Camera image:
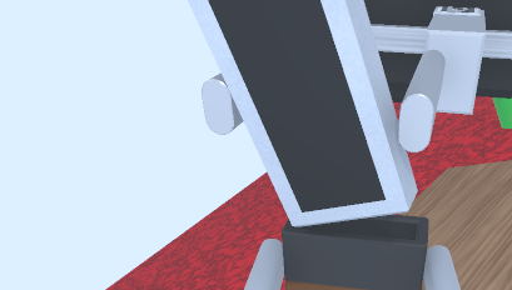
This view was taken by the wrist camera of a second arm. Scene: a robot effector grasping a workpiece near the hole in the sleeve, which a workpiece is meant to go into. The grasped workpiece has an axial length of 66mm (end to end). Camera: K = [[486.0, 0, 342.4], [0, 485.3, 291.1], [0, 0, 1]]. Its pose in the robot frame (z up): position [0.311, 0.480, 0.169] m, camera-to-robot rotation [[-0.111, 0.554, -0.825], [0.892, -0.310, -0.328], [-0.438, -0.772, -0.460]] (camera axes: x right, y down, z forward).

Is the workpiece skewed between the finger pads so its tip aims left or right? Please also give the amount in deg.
right, 20 deg
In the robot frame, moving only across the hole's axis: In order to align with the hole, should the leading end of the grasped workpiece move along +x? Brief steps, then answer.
Move right ≈ 0.9 mm, along [-0.08, 0.89, -0.45]
Move farther from the camera ≈ 8.5 mm, along [-1.00, -0.04, 0.08]
x: 0.9 × -0.08 + 8.5 × -1.0 = -8.6 mm
=> no
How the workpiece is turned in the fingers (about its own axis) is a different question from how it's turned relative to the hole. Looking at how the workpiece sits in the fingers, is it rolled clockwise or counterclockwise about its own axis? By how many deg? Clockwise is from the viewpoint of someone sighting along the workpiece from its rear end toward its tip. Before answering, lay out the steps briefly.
Across its tip, its midline runs from (303, 219) to (410, 204)
Square in the fingers, that would run from (301, 223) to (412, 200)
So it's rolled about 8° clockwise
=> clockwise, 8 deg
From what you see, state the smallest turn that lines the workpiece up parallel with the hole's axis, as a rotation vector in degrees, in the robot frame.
[-20, 0, 1]
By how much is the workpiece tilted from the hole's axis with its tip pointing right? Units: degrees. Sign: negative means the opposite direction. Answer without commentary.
20
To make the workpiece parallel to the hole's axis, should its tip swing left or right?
left
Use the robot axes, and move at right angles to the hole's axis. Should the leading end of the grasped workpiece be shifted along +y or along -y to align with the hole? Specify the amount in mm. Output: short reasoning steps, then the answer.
Move right ≈ 0.9 mm, along [-0.08, 0.89, -0.45]
Move farther from the camera ≈ 8.5 mm, along [-1.00, -0.04, 0.08]
y: 0.9 × 0.89 + 8.5 × -0.04 = 0.5 mm
=> +y, 0.5 mm
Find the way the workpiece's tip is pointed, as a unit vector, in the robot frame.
[-0.06, -0.12, -0.99]
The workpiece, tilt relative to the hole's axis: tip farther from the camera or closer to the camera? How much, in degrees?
closer, 1 deg
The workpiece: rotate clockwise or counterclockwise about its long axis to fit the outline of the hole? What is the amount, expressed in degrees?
counterclockwise, 11 deg
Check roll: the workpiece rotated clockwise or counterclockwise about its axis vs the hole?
clockwise
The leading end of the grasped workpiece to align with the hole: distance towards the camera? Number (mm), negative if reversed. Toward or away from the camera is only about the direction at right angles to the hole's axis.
-8.5
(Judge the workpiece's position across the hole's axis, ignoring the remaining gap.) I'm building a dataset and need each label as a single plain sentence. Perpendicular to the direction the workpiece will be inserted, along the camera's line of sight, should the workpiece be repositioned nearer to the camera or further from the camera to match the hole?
It should be repositioned further from the camera.
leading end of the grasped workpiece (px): (354, 212)
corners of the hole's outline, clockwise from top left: (302, 210), (417, 221), (416, 239), (294, 227)
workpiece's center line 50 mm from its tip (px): (282, 22)
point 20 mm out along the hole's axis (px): (359, 161)
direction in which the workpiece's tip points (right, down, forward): [0.33, 0.77, 0.54]
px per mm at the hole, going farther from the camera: 1.6
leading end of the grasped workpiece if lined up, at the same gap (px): (357, 199)
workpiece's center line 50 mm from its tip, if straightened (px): (360, 8)
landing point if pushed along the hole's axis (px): (353, 238)
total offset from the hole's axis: 8.5 mm
